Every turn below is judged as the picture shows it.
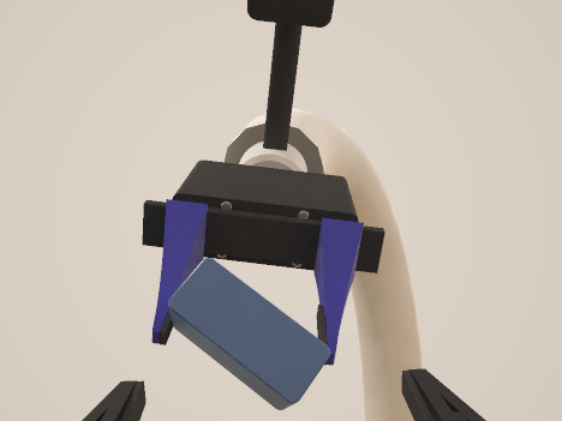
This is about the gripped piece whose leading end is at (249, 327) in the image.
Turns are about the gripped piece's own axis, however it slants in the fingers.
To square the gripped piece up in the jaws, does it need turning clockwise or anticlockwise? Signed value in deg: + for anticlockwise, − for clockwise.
30
